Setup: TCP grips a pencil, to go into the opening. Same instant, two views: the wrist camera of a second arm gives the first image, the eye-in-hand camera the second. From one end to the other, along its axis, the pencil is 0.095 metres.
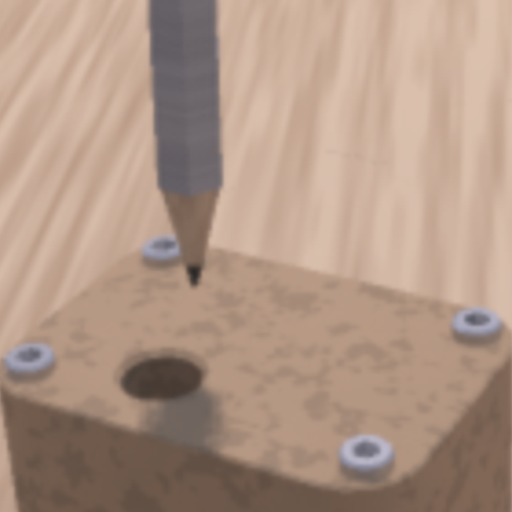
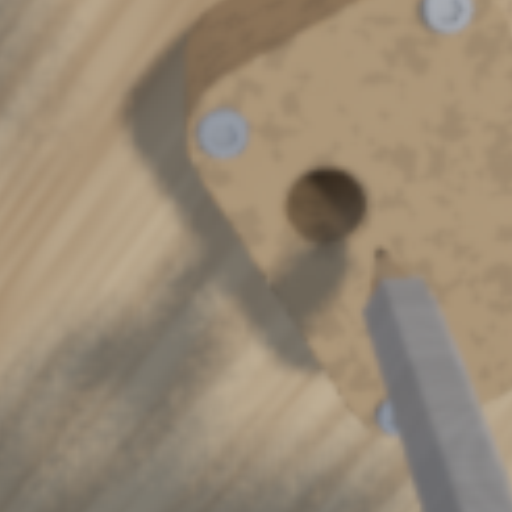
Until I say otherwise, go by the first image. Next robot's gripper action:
Swing the pencil's back end 2 degrees left, pivoting on its leading end. Move the pencil 4.8 mm left and 1.4 mm closer to the camera. Then push it straight in.
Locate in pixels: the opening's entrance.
[161, 373]
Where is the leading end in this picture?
[194, 286]
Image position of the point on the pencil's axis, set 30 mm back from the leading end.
[184, 46]
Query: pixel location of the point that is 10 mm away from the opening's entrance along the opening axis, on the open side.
[154, 301]
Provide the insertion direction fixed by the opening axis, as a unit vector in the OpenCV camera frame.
[0.05, 0.87, 0.49]
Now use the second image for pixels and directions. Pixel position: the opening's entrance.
[326, 208]
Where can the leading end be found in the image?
[379, 250]
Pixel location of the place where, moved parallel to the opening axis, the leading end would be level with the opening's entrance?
[367, 213]
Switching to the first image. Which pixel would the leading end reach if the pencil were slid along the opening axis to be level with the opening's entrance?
[201, 363]
